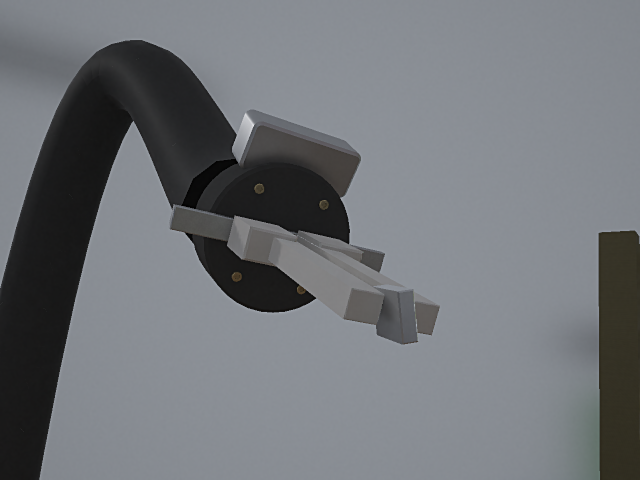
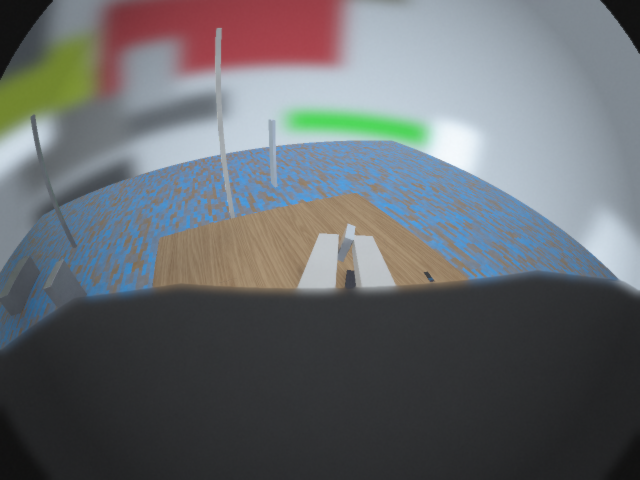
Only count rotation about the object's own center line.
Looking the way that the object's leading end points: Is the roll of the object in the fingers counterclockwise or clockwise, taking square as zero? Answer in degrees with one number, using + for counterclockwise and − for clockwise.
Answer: -18
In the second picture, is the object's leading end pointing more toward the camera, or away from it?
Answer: away
